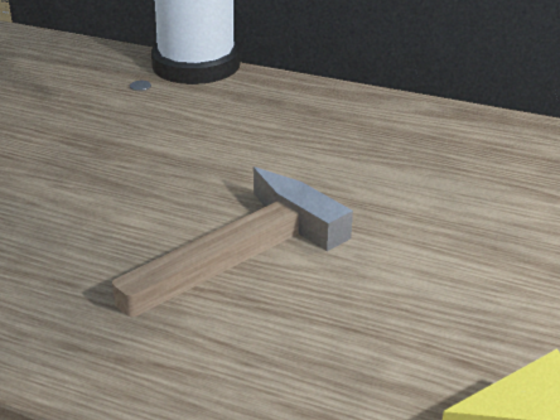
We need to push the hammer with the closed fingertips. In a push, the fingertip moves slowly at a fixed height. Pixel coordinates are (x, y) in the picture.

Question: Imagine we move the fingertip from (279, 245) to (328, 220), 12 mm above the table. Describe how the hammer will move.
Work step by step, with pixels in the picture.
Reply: In the picture, it goes mostly right.
The center of mass is at (294, 213).
The push's line passes below the center of mass.
Pushing right, below the center of mass, turns it counterclockwise.
Answer: It slides, and turns counterclockwise by about 25° (seen from above).
